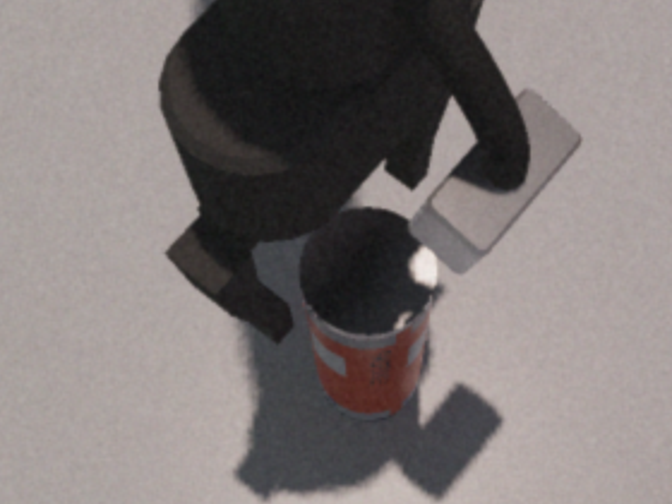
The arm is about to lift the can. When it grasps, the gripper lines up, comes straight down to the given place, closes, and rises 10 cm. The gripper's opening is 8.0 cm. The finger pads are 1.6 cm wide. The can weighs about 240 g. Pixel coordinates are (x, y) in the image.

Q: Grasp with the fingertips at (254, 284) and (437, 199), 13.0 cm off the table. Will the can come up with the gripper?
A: Yes
